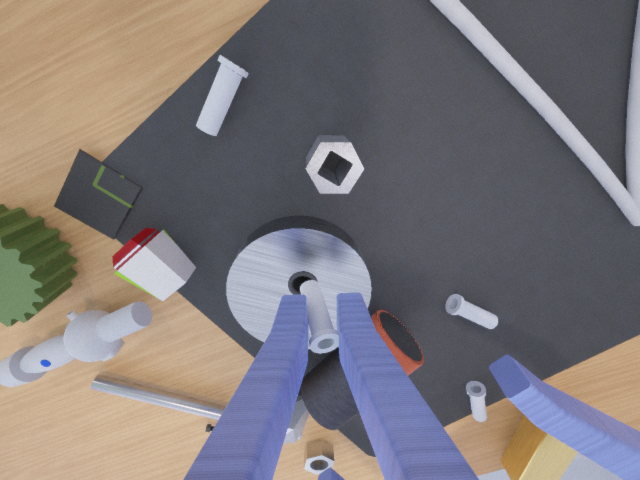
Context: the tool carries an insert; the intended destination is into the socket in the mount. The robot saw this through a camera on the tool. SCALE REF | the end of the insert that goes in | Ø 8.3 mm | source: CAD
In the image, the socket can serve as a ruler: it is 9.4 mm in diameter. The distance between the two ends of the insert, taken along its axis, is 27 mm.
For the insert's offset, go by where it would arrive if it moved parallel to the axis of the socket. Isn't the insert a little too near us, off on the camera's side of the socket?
Yes
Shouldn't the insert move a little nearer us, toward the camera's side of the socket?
No
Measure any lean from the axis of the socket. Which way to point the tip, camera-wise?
Away from the camera.
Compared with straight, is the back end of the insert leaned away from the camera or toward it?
Away from the camera
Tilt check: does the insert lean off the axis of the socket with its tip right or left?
Left
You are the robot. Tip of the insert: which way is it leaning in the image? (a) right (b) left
b
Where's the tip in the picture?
[309, 287]
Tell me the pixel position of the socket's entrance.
[302, 285]
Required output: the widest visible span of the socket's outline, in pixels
20 px
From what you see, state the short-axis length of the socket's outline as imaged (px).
17 px
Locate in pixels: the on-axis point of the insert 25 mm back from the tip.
[324, 339]
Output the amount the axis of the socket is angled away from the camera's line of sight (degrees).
33°
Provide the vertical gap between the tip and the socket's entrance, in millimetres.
13 mm
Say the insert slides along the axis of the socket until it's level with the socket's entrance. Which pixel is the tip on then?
[309, 271]
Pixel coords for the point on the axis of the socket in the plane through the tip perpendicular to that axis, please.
[302, 302]
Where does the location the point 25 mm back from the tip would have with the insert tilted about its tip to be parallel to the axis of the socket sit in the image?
[310, 328]
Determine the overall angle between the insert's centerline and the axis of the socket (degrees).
18°
